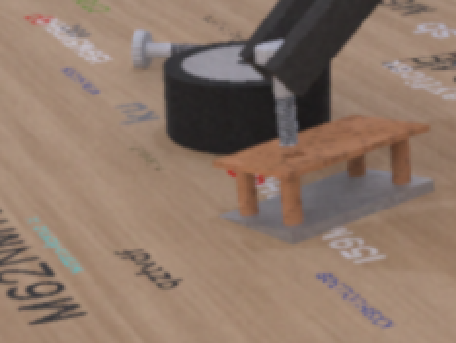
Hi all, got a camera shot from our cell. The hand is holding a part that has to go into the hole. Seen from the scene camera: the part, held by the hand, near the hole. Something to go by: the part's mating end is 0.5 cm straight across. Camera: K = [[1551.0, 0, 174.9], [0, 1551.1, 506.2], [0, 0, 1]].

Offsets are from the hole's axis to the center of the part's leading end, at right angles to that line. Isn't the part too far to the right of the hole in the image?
No

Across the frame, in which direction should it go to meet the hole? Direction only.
right

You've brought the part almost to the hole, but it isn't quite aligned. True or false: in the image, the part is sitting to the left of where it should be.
True
